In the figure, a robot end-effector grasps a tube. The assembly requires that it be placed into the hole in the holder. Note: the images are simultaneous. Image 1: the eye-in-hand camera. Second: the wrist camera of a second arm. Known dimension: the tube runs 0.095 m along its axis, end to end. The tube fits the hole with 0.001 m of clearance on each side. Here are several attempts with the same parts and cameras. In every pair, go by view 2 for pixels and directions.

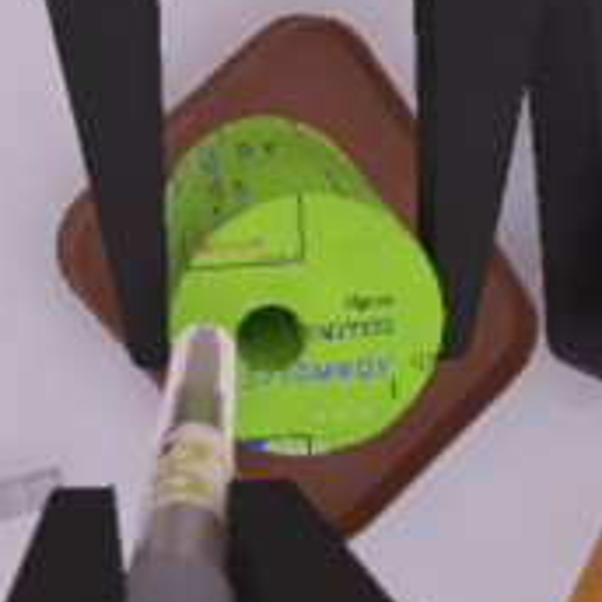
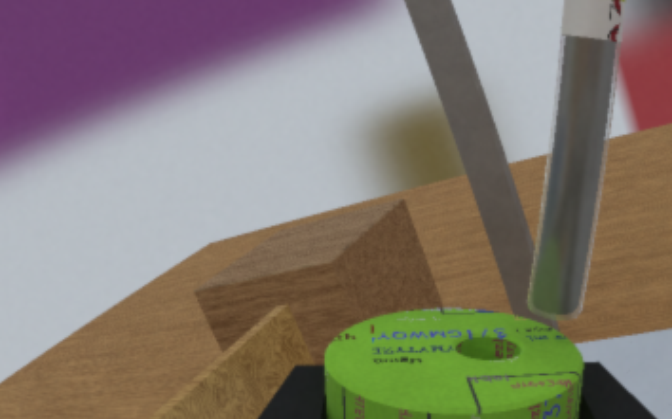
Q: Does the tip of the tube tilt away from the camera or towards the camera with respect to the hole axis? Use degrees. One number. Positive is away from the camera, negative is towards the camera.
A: 3
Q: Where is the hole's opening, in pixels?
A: [488, 345]
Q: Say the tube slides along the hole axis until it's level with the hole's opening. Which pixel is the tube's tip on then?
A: [550, 346]
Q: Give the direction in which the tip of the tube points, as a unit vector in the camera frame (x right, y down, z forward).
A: [-0.07, 0.95, 0.30]

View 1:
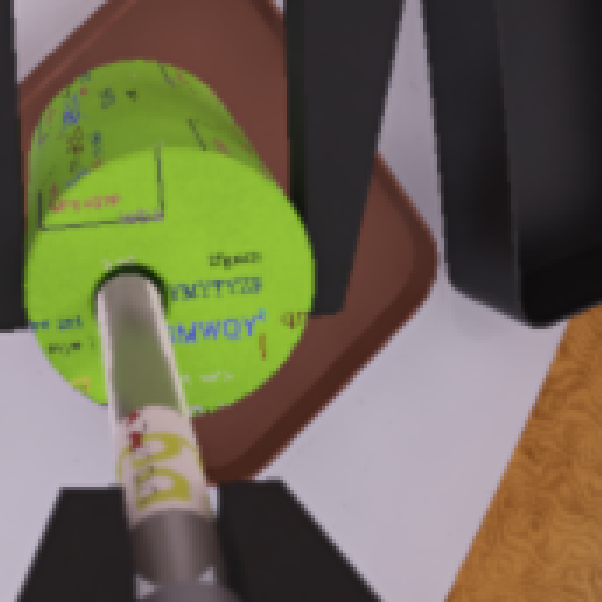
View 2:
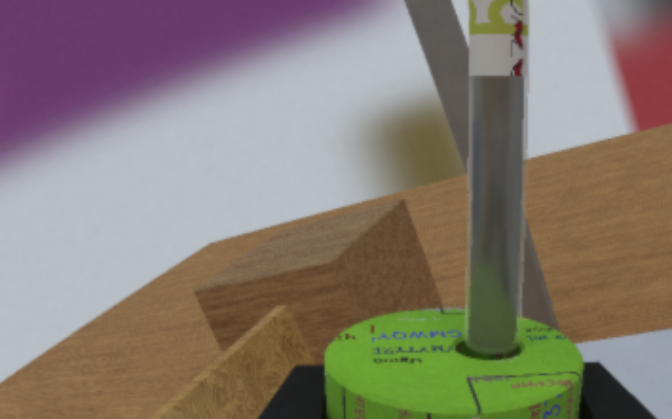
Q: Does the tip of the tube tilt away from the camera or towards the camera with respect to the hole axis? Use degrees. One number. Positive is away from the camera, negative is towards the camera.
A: 0
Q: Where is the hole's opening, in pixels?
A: [488, 345]
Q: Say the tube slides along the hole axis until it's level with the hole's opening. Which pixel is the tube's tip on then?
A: [491, 345]
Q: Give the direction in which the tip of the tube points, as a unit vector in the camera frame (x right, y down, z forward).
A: [0.01, 0.97, 0.24]

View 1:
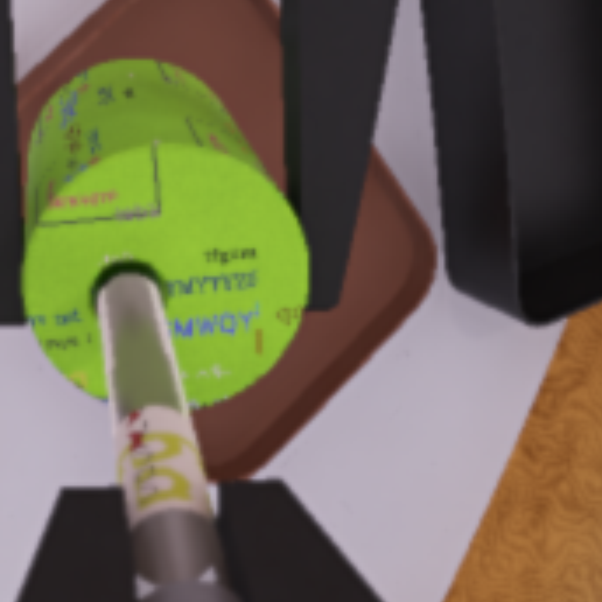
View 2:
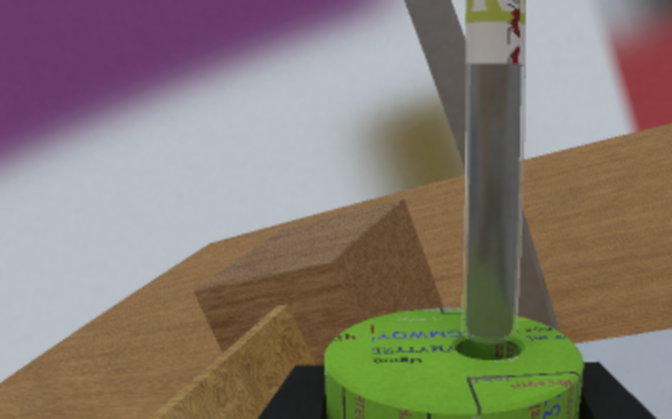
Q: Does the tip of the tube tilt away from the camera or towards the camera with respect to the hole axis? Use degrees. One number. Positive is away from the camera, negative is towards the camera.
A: 0
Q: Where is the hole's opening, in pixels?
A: [488, 345]
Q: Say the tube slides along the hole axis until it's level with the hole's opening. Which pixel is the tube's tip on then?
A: [488, 345]
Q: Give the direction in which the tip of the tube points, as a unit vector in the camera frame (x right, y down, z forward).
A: [0.01, 0.97, 0.24]

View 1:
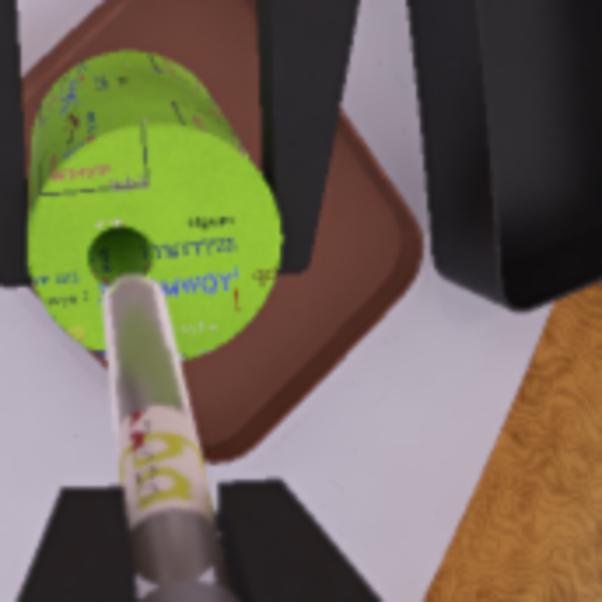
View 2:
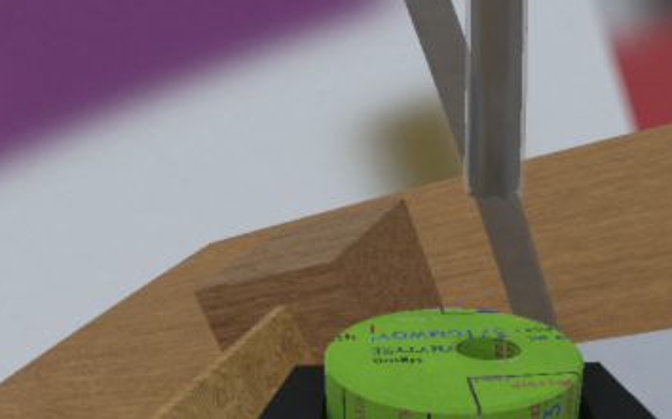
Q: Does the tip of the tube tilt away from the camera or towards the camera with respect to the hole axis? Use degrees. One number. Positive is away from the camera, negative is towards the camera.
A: 0
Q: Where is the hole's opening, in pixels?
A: [488, 345]
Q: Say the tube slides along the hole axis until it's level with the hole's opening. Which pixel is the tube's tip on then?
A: [488, 351]
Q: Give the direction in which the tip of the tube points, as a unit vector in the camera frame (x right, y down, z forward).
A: [0.00, 0.97, 0.24]

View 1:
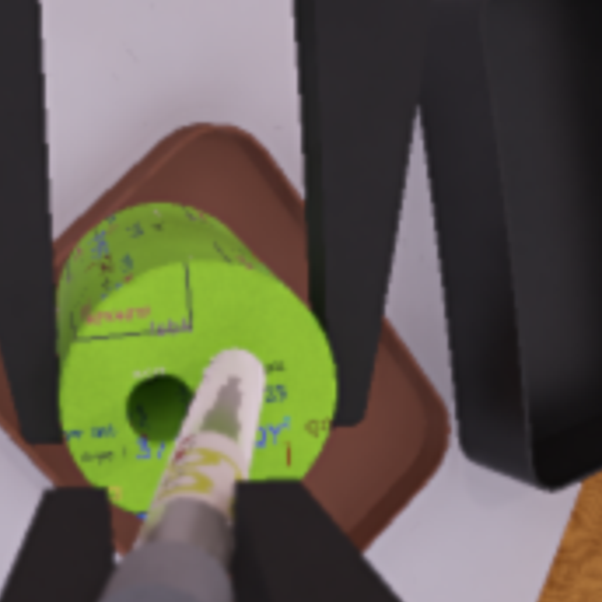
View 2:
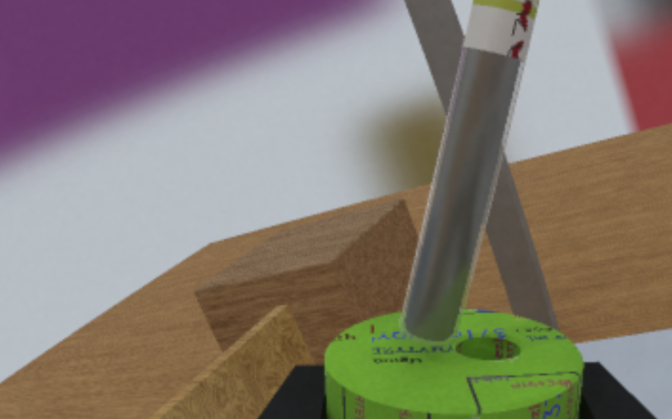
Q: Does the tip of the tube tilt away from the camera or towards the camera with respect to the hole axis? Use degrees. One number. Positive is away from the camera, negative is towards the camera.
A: 0
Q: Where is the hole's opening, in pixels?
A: [488, 345]
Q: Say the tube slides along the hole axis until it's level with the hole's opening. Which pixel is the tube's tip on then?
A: [426, 360]
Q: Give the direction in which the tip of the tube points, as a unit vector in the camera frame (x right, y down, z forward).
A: [-0.21, 0.94, 0.26]

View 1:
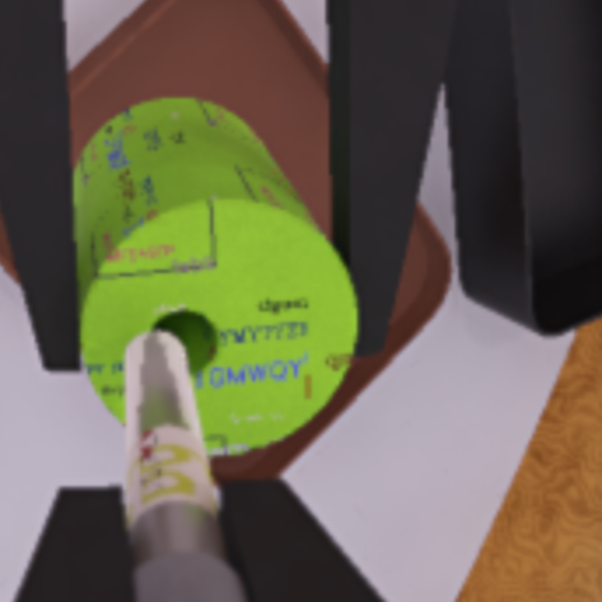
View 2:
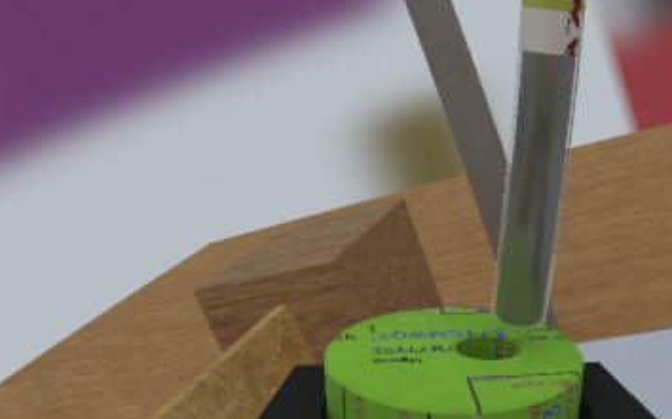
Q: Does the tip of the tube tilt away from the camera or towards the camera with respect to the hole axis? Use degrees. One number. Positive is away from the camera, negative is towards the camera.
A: 8
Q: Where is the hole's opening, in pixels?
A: [488, 345]
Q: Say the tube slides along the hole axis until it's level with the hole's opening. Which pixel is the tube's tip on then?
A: [516, 345]
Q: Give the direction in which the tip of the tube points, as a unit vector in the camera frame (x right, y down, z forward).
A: [-0.04, 0.92, 0.39]
